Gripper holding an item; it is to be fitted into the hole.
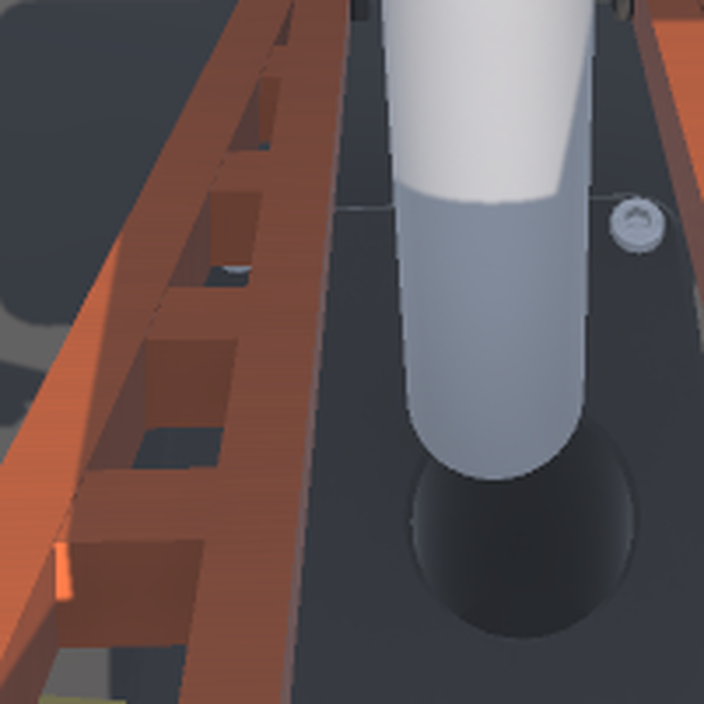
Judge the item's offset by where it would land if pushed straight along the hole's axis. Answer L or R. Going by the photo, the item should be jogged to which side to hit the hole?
R
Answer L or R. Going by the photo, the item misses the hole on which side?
L
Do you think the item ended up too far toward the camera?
No
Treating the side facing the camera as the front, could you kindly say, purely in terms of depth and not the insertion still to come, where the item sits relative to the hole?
Behind it
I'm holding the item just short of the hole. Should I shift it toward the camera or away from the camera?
I should shift it toward the camera.
